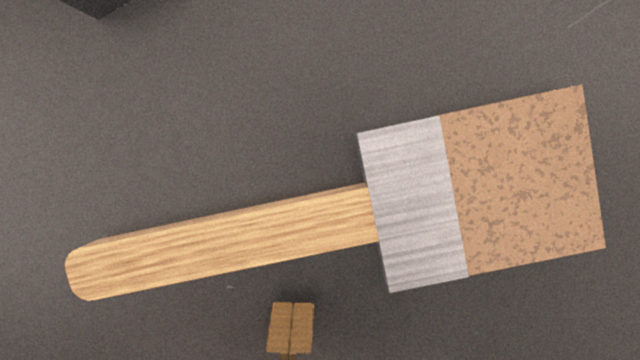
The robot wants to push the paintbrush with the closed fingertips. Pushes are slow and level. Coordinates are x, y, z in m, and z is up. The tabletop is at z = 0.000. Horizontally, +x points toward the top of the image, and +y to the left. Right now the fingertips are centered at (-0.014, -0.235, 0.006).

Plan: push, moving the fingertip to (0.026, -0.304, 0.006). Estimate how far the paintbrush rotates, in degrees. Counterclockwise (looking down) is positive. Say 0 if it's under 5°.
24

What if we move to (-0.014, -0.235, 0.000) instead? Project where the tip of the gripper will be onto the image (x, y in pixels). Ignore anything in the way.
(294, 304)

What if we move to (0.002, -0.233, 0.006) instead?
(287, 269)
